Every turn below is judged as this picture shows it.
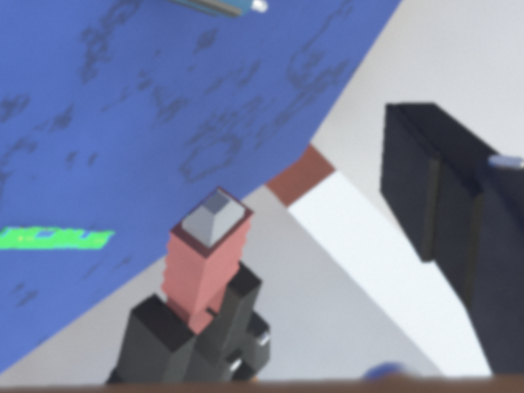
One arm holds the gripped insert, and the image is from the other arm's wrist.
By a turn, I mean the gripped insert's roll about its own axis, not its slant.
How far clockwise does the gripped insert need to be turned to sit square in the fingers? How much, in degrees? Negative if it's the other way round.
+6
